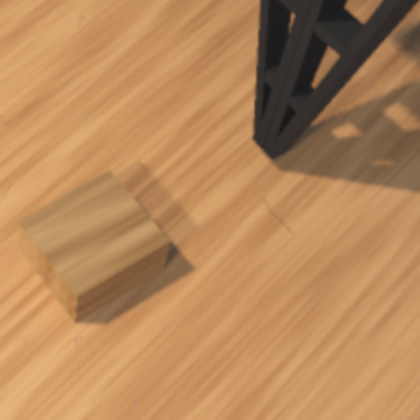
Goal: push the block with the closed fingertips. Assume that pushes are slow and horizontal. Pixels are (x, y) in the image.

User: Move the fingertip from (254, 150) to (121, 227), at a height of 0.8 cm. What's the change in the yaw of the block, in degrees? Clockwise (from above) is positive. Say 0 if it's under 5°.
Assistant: 0
